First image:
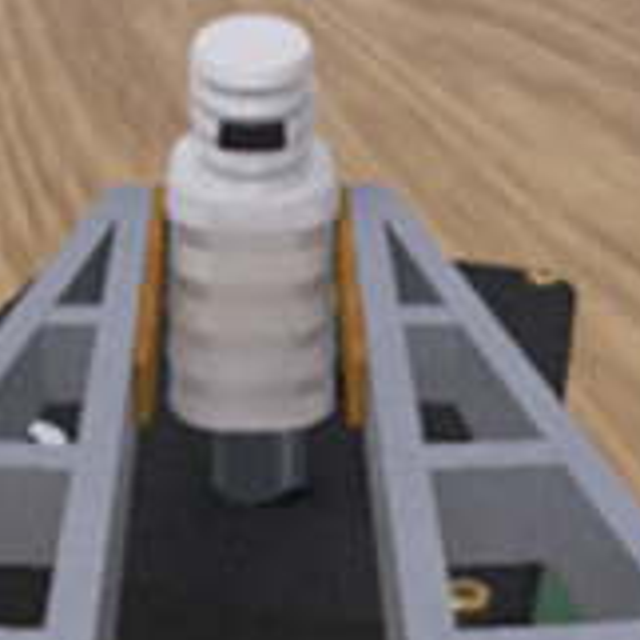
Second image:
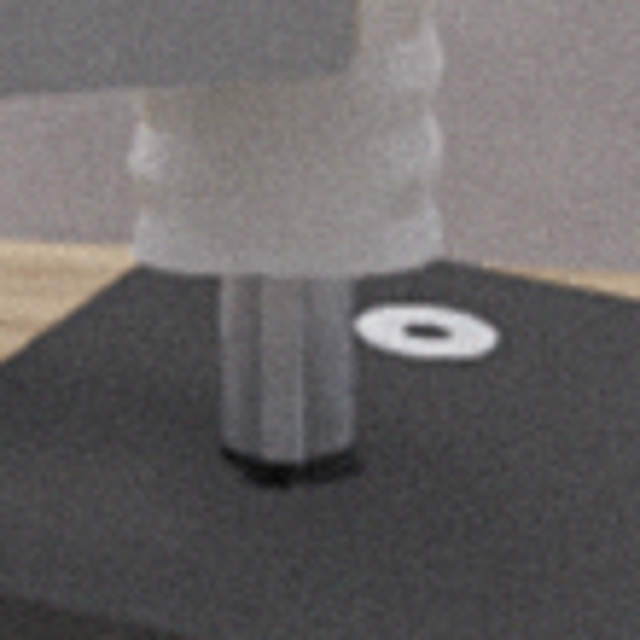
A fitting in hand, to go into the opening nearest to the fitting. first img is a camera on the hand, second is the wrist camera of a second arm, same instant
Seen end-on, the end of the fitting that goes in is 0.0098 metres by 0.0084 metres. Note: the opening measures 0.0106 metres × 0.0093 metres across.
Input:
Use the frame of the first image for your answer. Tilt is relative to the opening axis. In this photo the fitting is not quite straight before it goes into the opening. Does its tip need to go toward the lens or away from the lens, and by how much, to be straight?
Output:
Toward the lens, 6°
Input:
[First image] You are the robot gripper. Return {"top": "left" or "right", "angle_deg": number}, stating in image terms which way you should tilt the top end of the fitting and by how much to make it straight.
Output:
{"top": "right", "angle_deg": 3}
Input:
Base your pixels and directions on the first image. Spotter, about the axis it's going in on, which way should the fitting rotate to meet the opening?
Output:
Clockwise
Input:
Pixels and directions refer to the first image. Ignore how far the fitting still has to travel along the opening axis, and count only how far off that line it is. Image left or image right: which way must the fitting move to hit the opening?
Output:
Image right
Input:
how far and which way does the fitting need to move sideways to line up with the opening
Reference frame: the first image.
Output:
1 mm right
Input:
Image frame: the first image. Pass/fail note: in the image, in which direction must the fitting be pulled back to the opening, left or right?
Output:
Right
